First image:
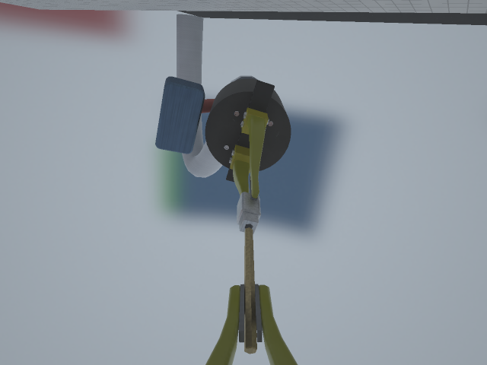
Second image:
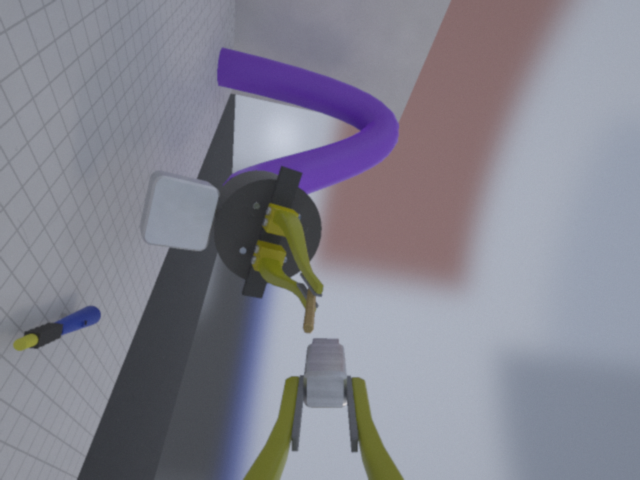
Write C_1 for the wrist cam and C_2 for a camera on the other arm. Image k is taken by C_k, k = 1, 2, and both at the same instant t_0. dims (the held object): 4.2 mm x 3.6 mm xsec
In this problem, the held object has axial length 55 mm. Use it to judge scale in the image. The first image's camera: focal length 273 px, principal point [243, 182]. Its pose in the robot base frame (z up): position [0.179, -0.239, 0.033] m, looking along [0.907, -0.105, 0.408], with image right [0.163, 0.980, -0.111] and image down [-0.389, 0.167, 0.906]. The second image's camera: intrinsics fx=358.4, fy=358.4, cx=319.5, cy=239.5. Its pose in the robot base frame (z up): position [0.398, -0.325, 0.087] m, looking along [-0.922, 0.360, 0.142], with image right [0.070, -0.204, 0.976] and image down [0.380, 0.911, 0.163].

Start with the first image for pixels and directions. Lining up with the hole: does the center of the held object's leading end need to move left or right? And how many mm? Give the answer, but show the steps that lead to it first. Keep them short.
Tip at [248, 230], hole at [248, 227]
Gap along the axis ≈ 10.4 mm
Pushed straight in, it lands at [248, 216]
Its miss has a component of 0.3 px left
Scale that way ≈ 1.93 px/mm
Offset = 0.3 / 1.93 = 0.2 mm
Final answer: right, 0.2 mm
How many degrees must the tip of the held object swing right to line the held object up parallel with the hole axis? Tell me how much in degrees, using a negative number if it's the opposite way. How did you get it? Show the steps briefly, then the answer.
Tip at [248, 230]
50 mm back along its center line: [250, 333]
If it were straight, that would be at [250, 334]
The difference has a component of 0.4 px left
At about 3.1 px/mm, that's 0.4 / 3.1 = 0.1 mm
Its back end leans asin(0.1 / 50) = 0° that way
Final answer: 0
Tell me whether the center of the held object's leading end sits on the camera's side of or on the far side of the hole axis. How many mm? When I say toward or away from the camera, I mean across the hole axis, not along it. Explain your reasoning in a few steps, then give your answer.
The first image: tip at [248, 230], hole at [248, 227]
The second image: tip at [308, 329], hole at [325, 349]
Let g be the gap along the axis, d the offset away from the first image's camera, and s the offset to the right in the first image
s ≈ -0.2 mm
In the first image it looks 1.6 mm out along the axis: 0.65 g + 0.76 d = 1.6
In the second image it looks -6.5 mm across the axis (right is positive): 0.95 d - 0.32 s = -6.5
Solving: g = 10.5 mm, d = -6.9 mm
Final answer: camera's side, 6.9 mm
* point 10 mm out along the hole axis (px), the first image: [249, 240]
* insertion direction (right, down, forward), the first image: [0.00, -0.52, 0.85]
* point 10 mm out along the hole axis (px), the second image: [325, 335]
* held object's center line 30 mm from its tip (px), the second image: [311, 299]
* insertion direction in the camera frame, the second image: [-0.02, 0.19, -0.98]
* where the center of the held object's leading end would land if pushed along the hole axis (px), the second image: [306, 342]
